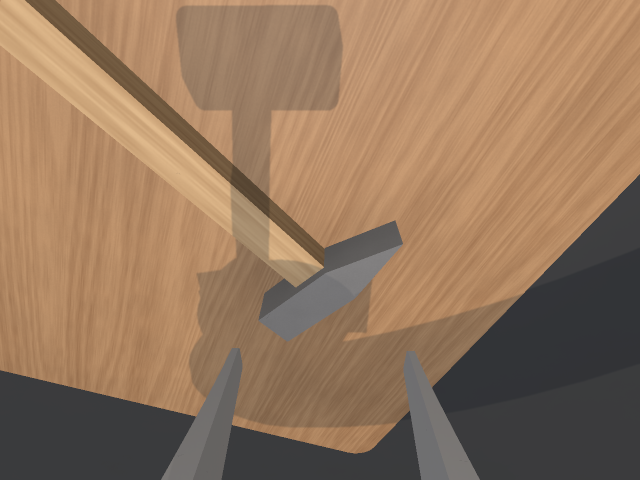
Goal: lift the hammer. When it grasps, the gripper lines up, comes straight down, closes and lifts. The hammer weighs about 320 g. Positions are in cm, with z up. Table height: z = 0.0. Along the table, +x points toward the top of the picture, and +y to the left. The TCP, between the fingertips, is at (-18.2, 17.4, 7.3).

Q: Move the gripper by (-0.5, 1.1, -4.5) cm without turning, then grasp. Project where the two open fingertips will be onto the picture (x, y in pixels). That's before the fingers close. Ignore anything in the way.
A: (238, 288) and (364, 290)

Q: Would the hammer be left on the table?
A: Yes.
